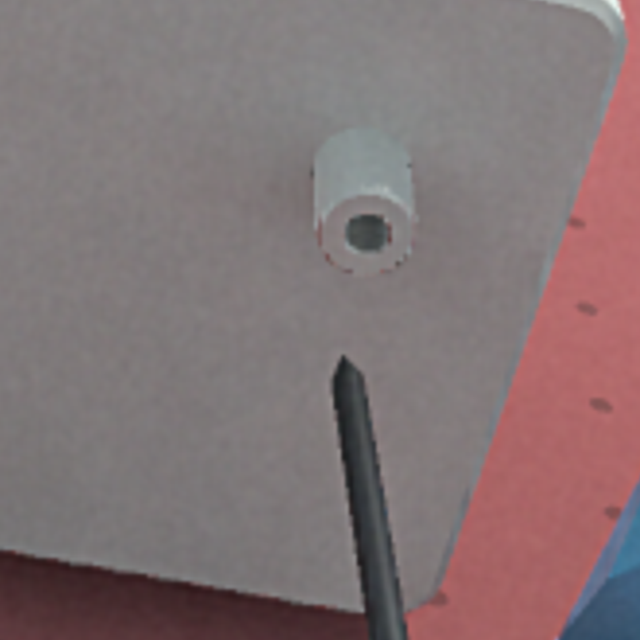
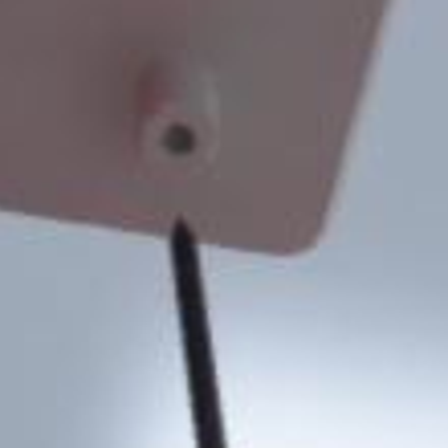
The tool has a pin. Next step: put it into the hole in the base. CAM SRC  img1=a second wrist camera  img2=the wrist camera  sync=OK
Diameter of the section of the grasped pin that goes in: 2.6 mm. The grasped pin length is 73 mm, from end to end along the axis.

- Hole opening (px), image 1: (367, 234)
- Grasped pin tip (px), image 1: (343, 357)
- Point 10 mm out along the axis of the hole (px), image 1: (372, 298)
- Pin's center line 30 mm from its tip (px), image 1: (378, 576)
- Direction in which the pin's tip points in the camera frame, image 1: [-0.09, -0.47, 0.88]
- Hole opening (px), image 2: (177, 141)
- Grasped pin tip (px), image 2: (179, 218)
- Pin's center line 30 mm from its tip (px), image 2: (208, 425)
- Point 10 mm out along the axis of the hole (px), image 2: (177, 192)
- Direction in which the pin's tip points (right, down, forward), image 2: [-0.10, -0.58, 0.81]
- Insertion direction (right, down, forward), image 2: [-0.02, -0.55, 0.84]
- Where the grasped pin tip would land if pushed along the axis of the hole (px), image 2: (179, 118)
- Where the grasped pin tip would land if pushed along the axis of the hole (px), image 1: (335, 231)
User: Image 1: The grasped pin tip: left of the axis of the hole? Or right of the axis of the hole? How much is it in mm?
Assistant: Left, 2.7 mm
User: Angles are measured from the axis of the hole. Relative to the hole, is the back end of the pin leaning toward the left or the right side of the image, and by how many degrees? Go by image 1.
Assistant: Toward the right side, 3 degrees
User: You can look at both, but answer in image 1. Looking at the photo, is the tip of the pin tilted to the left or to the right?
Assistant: To the left.
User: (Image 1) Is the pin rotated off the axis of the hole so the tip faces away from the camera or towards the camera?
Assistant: Away
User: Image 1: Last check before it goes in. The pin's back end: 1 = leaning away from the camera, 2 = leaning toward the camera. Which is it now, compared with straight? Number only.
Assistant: 2
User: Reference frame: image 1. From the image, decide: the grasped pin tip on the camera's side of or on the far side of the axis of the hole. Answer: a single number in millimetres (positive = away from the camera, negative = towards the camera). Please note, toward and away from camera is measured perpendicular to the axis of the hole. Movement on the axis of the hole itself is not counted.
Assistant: -0.6
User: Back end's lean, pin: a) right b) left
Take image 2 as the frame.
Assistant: a
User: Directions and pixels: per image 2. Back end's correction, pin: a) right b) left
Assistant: b
